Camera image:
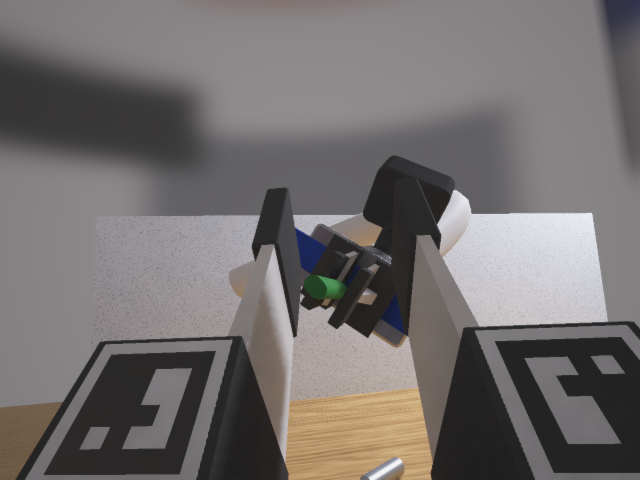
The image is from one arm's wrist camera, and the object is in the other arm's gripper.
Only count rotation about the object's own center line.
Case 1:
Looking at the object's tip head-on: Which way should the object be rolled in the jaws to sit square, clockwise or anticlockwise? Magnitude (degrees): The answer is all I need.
15° anticlockwise
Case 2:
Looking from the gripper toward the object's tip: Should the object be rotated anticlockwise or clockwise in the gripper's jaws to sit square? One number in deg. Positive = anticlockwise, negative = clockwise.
-15
